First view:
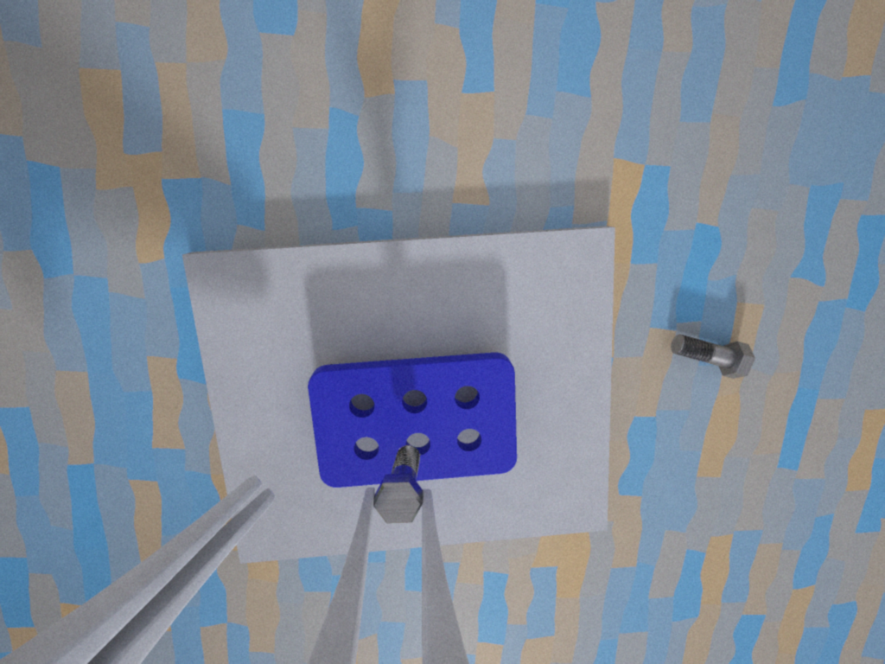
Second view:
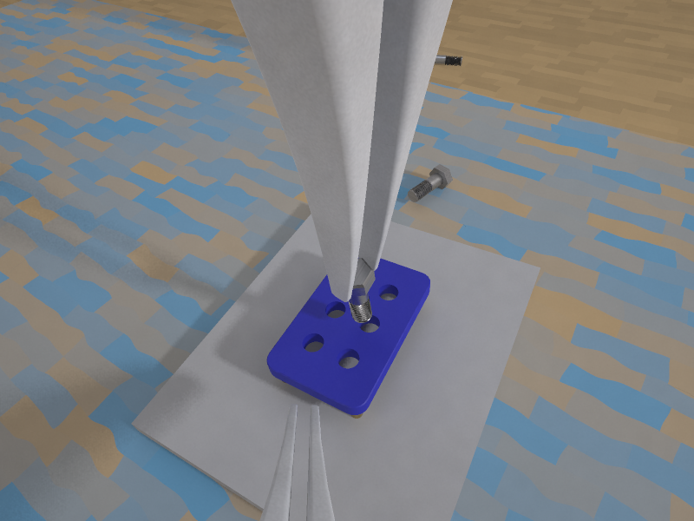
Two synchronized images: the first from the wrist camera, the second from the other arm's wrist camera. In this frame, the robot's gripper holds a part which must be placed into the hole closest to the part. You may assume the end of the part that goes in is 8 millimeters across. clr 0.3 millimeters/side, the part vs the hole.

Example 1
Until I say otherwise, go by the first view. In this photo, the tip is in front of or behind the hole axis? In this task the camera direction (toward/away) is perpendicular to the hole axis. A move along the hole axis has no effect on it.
In front

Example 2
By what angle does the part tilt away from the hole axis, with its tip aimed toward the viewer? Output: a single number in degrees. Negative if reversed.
-0.7

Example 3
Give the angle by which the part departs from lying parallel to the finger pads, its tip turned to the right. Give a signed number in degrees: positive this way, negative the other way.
5.7

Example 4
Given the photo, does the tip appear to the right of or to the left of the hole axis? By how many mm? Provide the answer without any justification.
3.2 mm left

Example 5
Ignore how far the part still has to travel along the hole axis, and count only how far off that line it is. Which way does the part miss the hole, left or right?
left

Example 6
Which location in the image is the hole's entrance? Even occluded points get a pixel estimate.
(418, 444)

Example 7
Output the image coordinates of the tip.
(408, 455)

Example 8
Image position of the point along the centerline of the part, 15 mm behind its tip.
(402, 479)

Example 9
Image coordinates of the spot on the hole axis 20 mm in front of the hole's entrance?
(418, 475)

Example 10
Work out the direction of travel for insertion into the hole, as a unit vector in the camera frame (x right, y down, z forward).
[-0.06, -0.25, 0.97]

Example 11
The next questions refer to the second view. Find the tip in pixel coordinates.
(362, 314)

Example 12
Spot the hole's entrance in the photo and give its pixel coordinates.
(369, 323)

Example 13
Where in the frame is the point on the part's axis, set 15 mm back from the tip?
(357, 293)

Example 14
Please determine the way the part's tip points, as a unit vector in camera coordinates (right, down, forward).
[0.14, 0.61, 0.78]

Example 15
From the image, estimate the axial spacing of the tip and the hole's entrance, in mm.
9.3

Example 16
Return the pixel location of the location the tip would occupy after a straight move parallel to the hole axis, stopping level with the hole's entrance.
(363, 328)

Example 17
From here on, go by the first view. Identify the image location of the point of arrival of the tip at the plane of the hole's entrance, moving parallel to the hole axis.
(408, 442)

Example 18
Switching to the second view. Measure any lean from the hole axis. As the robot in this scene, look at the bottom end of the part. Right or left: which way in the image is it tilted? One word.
right
